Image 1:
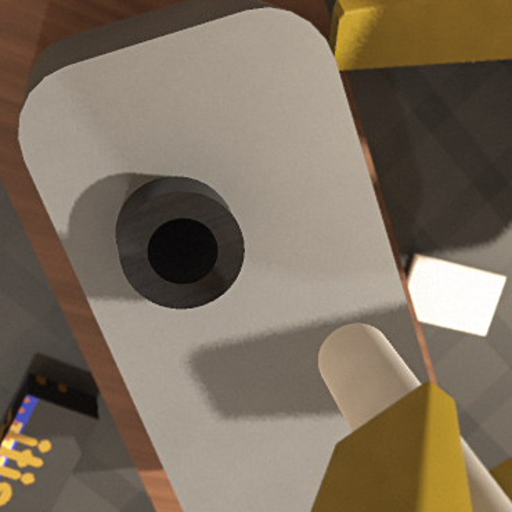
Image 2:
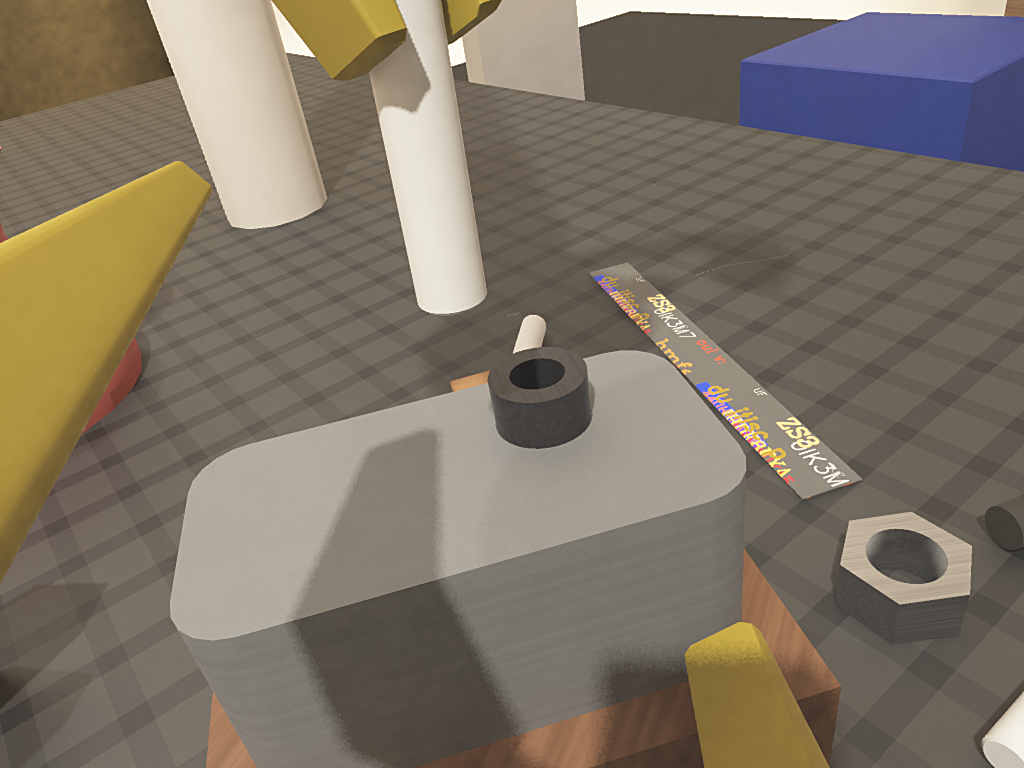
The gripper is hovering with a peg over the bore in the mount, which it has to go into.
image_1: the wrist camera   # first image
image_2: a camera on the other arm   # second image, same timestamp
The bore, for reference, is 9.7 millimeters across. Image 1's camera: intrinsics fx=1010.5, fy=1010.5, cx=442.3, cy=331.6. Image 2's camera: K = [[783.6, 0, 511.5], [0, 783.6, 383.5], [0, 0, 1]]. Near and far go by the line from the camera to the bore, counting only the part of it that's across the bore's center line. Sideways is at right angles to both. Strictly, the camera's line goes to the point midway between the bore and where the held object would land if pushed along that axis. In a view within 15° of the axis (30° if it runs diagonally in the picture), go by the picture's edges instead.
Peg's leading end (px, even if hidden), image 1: (353,356)
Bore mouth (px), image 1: (183,251)
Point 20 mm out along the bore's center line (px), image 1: (199,296)
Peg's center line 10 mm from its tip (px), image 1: (372,386)
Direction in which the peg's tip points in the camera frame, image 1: [-0.31, -0.34, 0.89]
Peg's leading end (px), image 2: (453,301)
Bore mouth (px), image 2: (537,373)
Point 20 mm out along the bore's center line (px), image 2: (521,268)
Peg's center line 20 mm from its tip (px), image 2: (426,156)
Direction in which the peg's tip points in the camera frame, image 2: [0.12, 0.84, 0.53]
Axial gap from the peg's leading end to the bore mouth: 2.48 cm
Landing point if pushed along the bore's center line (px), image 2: (482,443)
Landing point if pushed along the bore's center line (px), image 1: (311,294)
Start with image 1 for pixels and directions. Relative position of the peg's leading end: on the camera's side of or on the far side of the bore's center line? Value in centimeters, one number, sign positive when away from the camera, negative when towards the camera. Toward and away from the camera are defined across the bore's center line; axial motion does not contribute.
1.49
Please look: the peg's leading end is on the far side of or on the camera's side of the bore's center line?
Far side
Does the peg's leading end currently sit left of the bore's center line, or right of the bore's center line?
Right
